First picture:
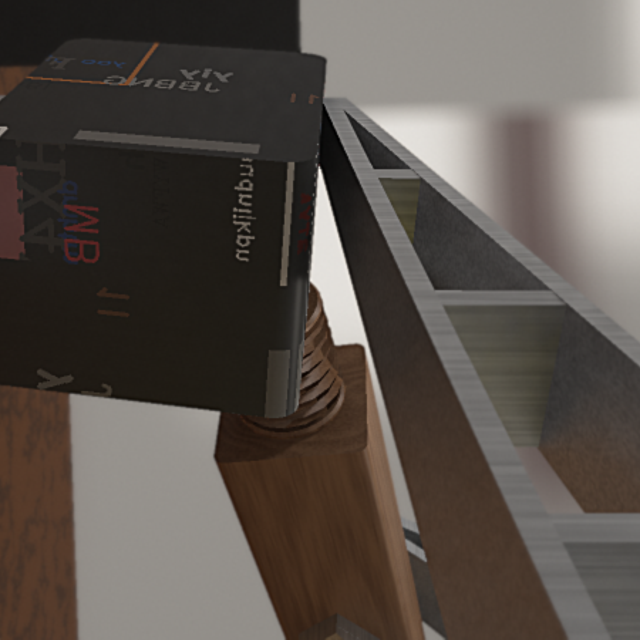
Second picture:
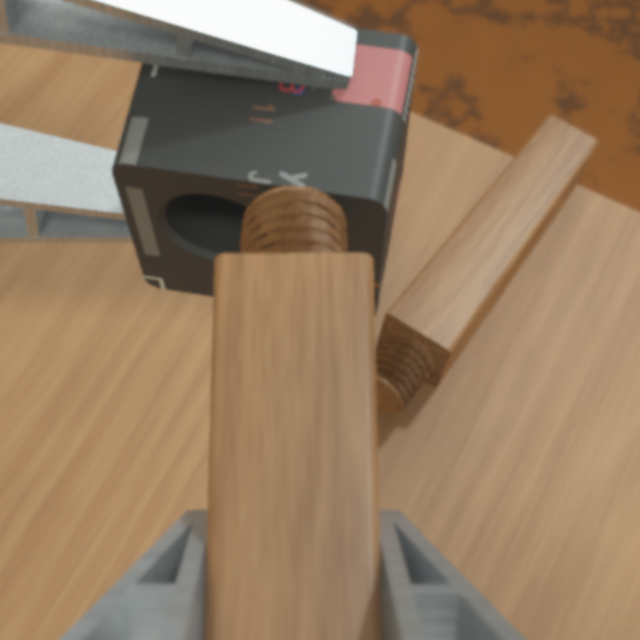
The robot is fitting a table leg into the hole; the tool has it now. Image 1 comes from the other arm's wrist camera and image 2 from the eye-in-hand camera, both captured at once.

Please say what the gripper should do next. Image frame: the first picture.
Swing the table leg's rear end 16.1 degrees left and 9.5 degrees towards the camera, pivoting on its tip. Move the table leg 0.010 m left and 0.012 m towards the camera. Then guide it straight in.
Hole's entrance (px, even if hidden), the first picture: (188, 334)
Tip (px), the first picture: (264, 306)
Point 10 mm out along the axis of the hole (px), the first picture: (185, 404)
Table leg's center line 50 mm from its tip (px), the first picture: (336, 552)
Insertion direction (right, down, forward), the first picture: [0.02, -0.94, -0.33]
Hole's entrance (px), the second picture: (215, 230)
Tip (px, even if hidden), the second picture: (293, 225)
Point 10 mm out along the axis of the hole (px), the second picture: (202, 284)
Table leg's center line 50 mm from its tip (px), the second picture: (293, 503)
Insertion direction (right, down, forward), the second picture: [0.19, -0.94, 0.30]
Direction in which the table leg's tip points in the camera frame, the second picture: [0.01, -0.84, 0.55]
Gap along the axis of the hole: 0.002 m
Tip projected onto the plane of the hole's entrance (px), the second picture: (296, 211)
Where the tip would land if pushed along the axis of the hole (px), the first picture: (265, 290)
